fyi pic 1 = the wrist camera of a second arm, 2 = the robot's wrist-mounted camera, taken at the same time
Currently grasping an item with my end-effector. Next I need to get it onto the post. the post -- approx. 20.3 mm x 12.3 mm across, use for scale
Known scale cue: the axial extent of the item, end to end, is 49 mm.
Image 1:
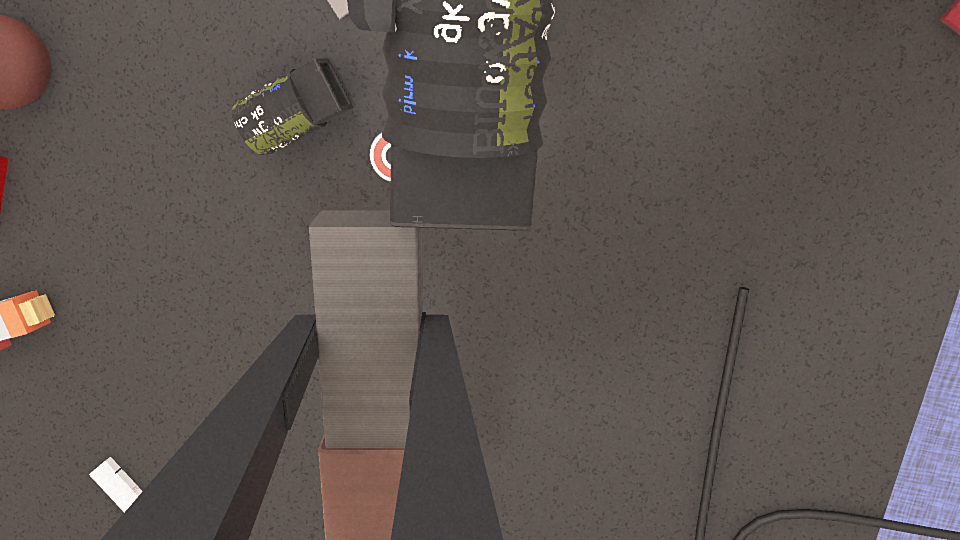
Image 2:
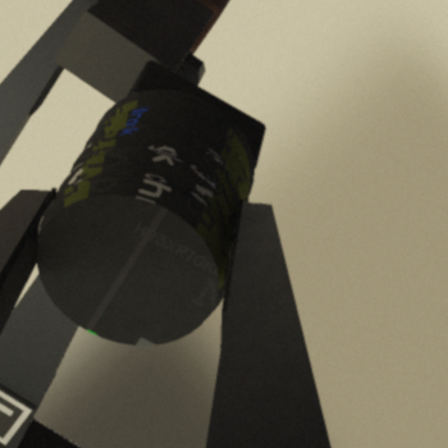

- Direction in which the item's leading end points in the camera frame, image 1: [-0.06, 0.92, 0.40]
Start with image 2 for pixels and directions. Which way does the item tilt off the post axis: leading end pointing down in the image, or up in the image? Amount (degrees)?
Up, 5 deg
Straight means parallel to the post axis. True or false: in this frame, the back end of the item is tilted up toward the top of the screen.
False
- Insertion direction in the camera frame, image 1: [0.00, 0.95, 0.32]
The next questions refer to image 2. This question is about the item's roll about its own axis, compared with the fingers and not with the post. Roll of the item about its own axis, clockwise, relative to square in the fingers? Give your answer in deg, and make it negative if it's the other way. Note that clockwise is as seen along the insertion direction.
+28
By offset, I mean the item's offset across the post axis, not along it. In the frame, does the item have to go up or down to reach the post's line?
It has to go up in the frame.
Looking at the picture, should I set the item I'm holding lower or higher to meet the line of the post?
higher
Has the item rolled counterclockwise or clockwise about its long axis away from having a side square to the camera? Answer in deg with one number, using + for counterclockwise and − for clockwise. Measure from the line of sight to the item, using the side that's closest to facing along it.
-8
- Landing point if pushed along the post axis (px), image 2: (188, 124)
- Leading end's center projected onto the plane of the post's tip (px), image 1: (459, 220)
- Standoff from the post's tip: 1 mm
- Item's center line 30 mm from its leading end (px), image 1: (466, 53)
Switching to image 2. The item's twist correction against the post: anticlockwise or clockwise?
The twist correction is clockwise.
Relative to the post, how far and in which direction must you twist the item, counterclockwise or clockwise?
Twist it 4° clockwise.
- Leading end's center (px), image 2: (187, 127)
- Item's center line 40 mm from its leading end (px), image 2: (141, 239)
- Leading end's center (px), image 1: (459, 213)
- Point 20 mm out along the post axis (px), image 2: (84, 100)
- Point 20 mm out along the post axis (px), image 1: (361, 114)
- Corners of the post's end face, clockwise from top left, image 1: (320, 210), (421, 210), (416, 227), (308, 227)
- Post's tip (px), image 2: (113, 66)
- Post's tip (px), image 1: (366, 218)
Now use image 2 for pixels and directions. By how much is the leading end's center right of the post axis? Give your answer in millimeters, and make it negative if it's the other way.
+14
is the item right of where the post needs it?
yes
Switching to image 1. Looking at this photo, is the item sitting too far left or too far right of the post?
It's sitting too far right.
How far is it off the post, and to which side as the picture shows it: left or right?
18 mm to the right
